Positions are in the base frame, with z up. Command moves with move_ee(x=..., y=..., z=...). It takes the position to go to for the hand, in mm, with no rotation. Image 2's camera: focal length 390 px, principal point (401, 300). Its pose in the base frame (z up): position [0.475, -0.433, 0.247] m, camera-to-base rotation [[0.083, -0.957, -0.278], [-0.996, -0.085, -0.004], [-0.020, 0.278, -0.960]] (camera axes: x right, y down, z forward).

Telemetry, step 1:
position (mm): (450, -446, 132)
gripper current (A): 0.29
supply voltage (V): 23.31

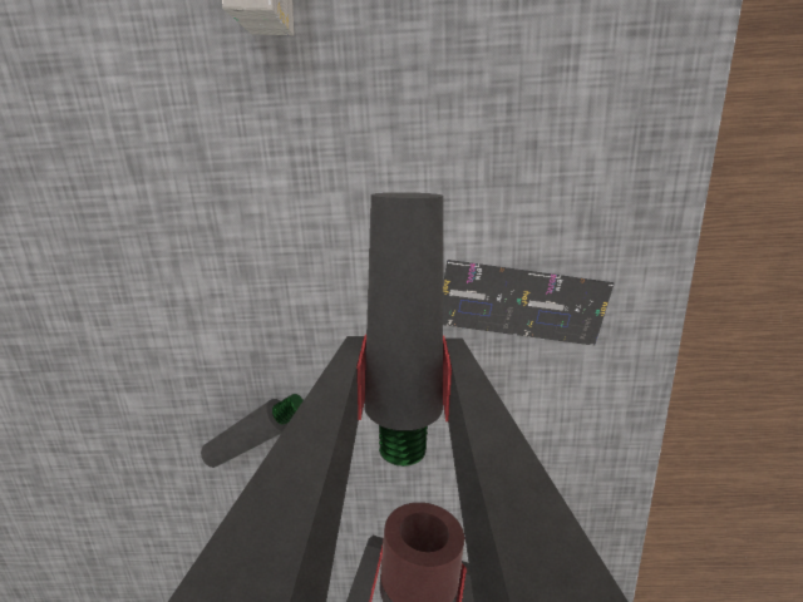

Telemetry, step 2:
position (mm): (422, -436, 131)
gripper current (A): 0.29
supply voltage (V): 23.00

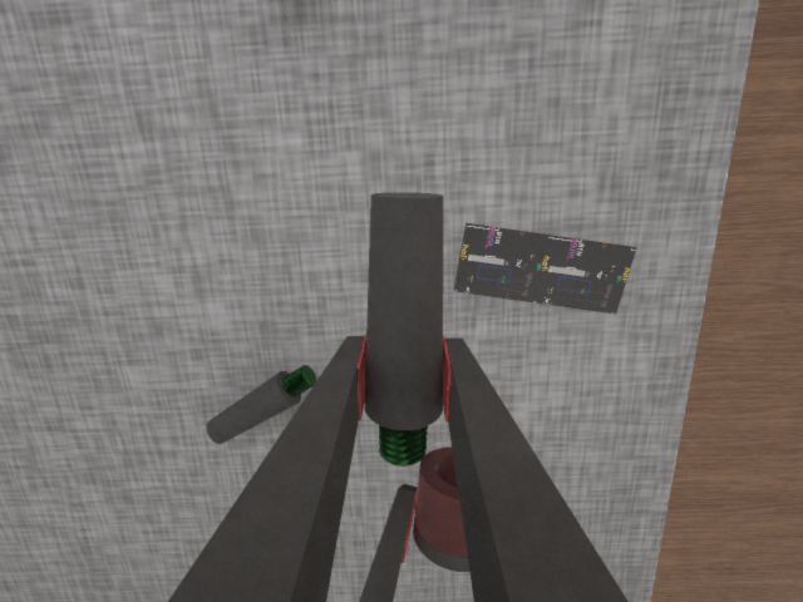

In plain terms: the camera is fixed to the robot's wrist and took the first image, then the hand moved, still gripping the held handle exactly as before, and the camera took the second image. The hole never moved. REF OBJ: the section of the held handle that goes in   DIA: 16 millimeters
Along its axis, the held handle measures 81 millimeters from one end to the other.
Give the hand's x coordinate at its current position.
422
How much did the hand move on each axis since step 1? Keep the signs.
(-28, 10, -1)
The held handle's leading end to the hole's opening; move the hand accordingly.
move_ee(x=419, y=-456, z=135)
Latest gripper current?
0.29 A
